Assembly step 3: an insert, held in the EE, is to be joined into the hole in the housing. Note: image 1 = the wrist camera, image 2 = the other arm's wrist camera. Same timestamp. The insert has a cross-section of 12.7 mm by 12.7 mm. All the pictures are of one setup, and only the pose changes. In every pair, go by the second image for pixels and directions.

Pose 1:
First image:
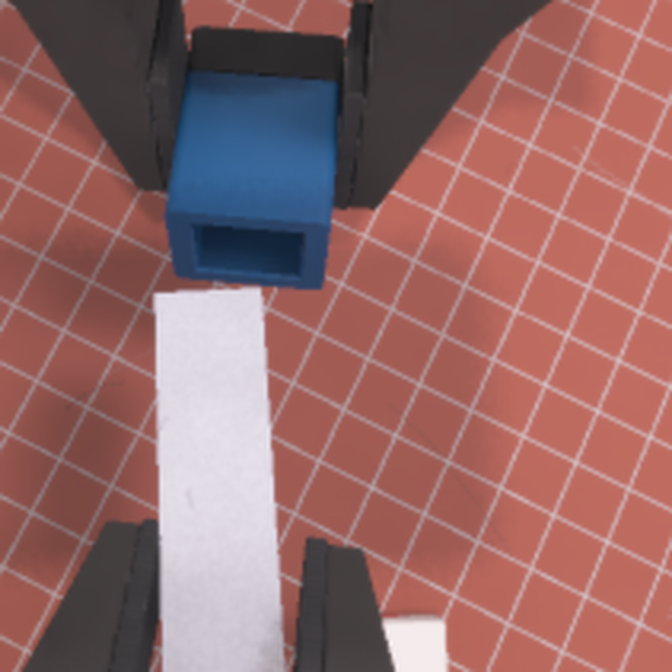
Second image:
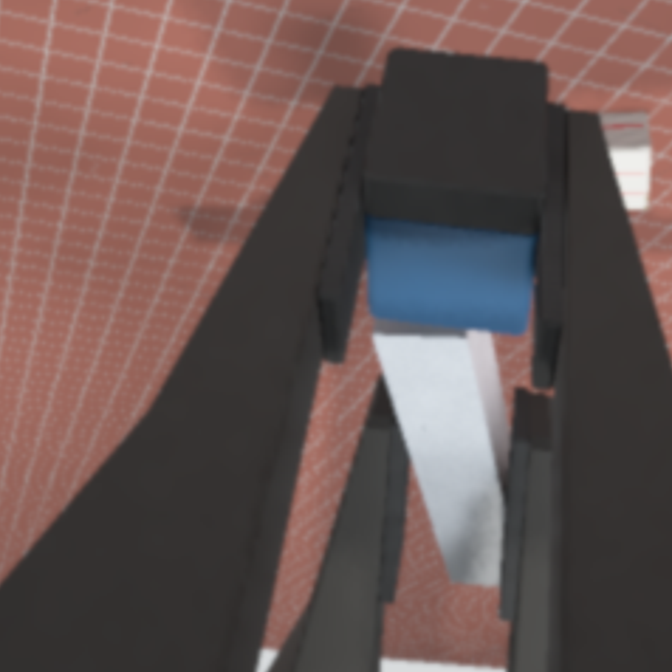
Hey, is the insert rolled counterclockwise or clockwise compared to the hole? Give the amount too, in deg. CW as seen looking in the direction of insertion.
0°
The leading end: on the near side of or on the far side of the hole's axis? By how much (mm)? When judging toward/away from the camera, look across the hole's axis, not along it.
0 mm
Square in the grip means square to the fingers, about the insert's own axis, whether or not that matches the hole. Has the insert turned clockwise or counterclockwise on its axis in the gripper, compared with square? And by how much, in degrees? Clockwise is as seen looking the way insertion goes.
0°
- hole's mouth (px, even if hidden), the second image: [454, 254]

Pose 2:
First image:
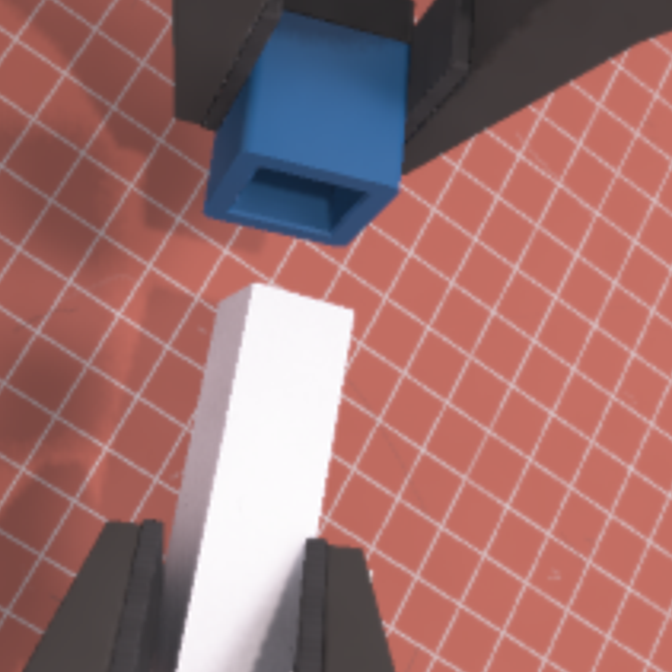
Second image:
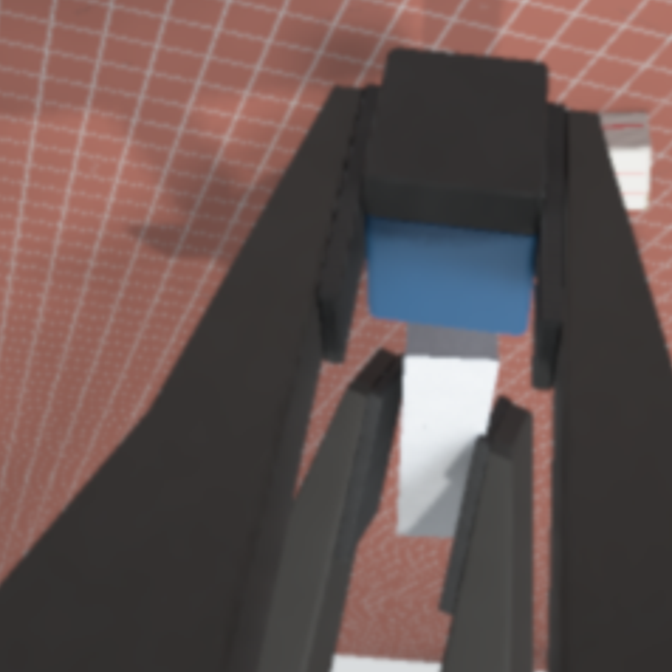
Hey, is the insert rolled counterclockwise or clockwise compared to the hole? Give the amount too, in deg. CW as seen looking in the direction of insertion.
5° clockwise
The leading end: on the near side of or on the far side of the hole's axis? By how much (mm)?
0 mm
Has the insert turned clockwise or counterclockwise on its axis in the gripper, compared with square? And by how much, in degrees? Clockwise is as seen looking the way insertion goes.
22° clockwise
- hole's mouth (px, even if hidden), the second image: [454, 254]

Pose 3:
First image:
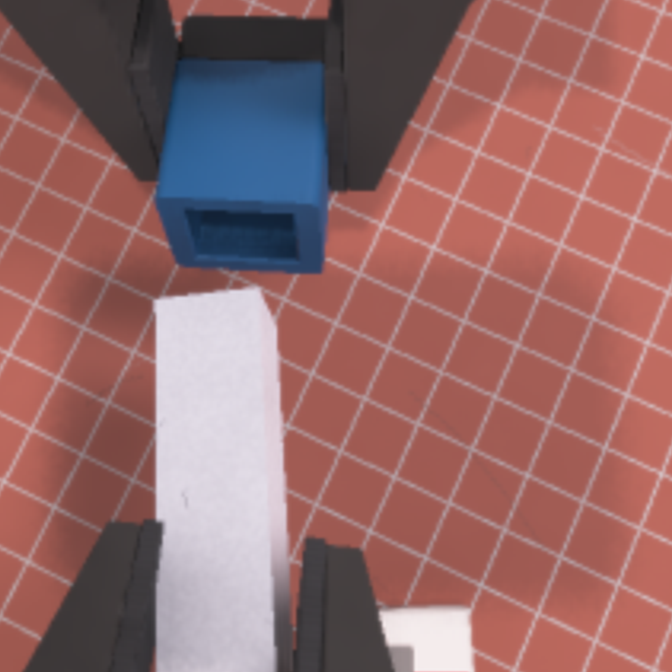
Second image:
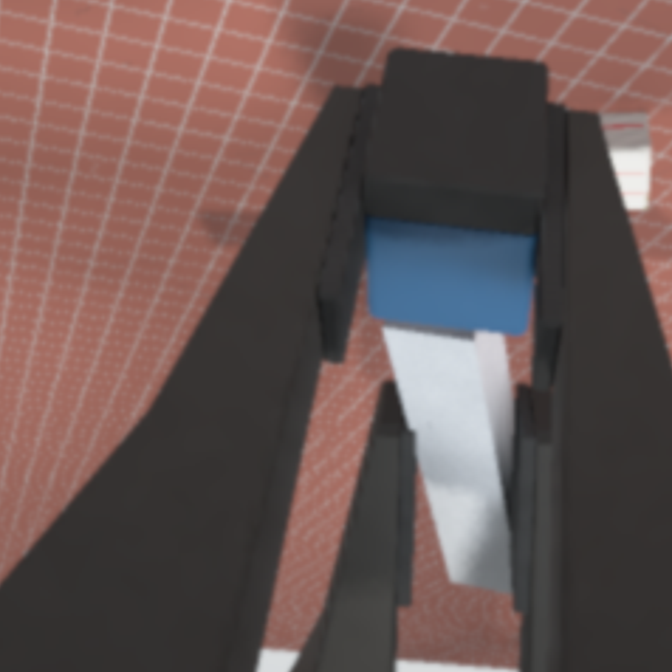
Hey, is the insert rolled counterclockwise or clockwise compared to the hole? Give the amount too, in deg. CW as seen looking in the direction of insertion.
6° counterclockwise
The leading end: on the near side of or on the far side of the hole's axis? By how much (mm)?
1 mm to the far side
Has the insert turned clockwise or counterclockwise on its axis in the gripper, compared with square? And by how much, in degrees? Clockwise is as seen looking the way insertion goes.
11° counterclockwise
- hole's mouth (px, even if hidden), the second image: [454, 254]

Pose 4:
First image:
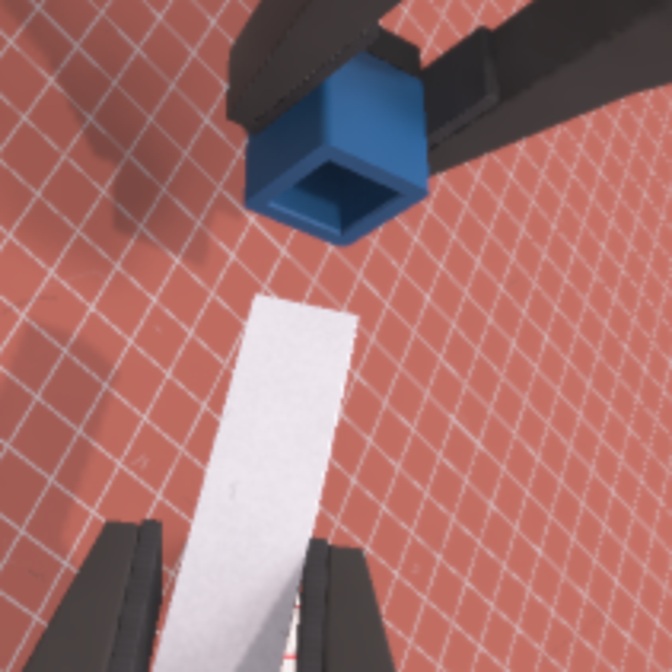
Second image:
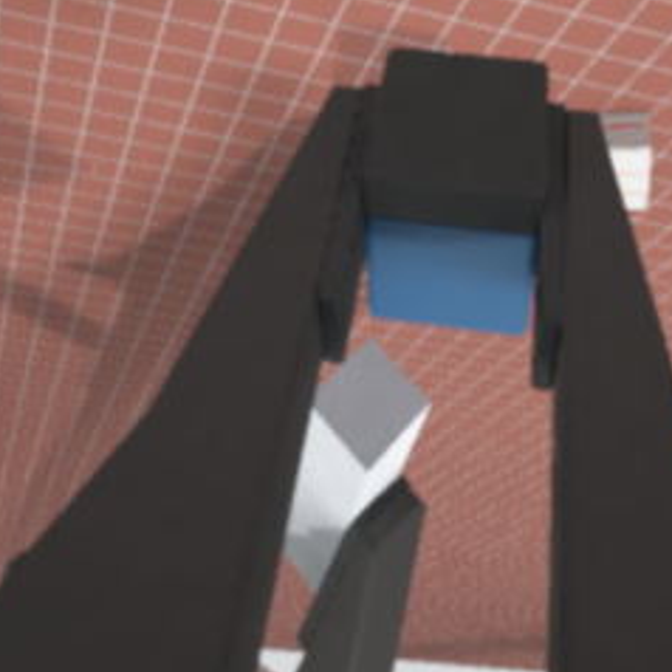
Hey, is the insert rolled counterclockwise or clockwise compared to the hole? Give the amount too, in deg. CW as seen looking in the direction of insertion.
36° counterclockwise
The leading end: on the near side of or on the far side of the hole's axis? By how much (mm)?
5 mm to the near side
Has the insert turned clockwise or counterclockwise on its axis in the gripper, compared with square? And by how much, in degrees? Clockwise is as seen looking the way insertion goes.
0°
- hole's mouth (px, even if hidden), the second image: [454, 254]

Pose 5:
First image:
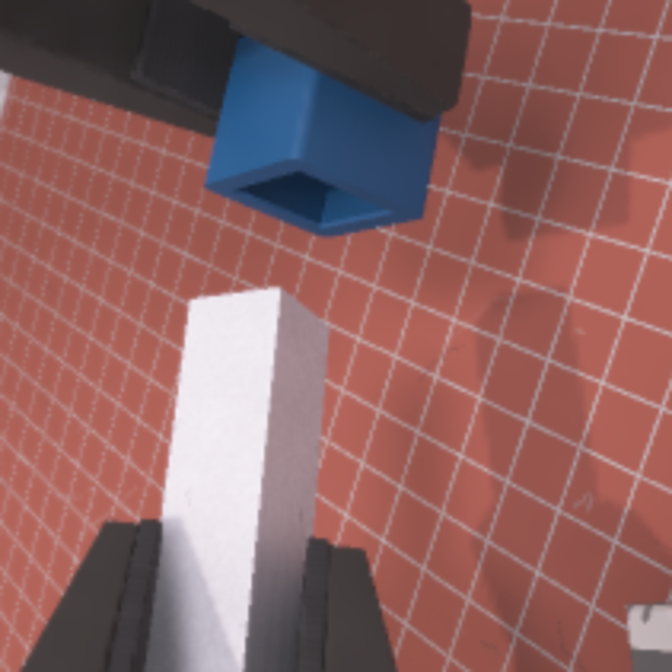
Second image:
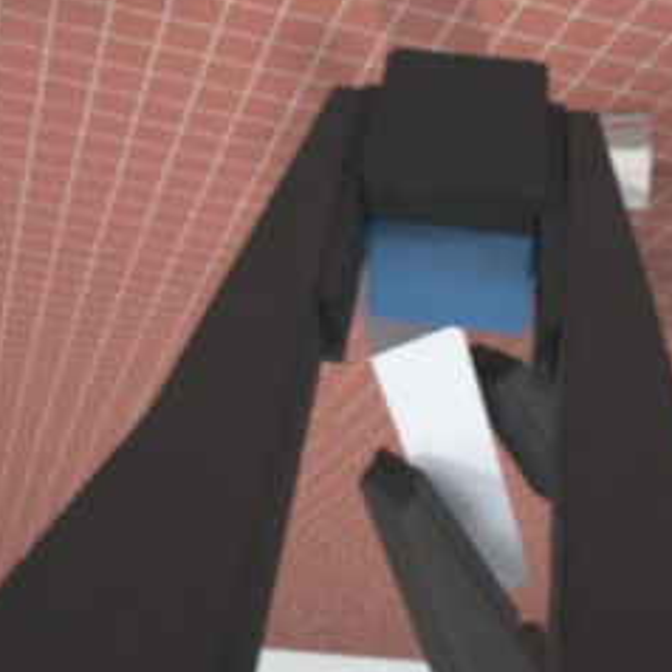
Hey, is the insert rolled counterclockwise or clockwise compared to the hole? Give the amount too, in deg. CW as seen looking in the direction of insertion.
24° clockwise
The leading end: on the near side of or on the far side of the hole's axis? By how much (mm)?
1 mm to the far side
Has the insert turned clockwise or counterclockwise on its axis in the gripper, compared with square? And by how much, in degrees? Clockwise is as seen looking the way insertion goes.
30° counterclockwise
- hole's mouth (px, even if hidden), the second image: [454, 254]

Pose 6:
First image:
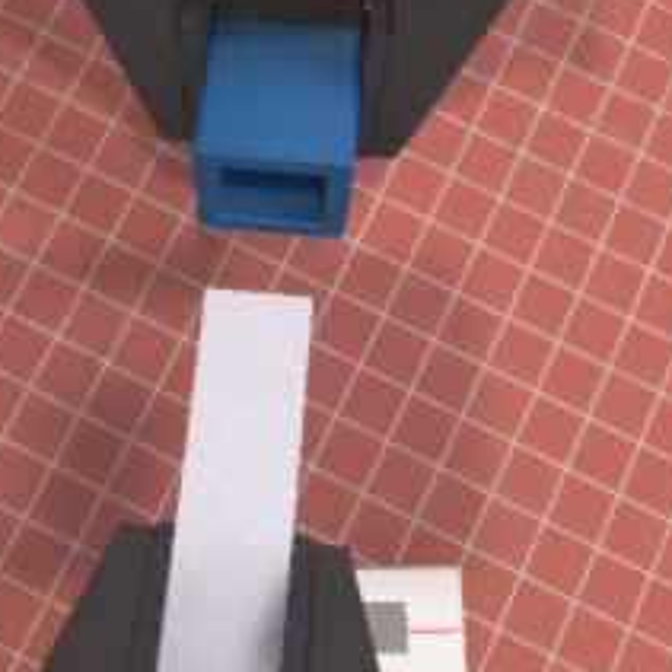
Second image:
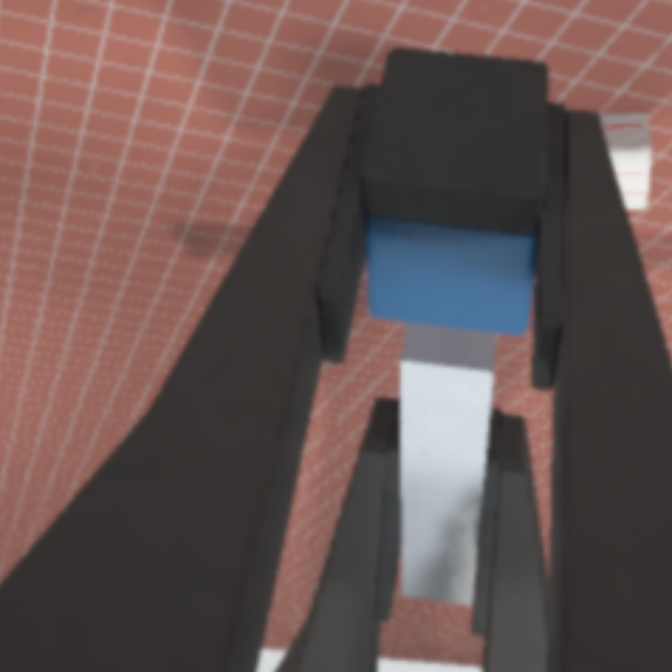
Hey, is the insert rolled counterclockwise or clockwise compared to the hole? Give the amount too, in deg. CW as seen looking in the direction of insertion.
0°
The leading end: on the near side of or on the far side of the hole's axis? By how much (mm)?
0 mm
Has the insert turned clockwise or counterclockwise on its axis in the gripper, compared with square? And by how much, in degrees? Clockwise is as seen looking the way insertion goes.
0°
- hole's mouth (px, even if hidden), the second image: [454, 254]
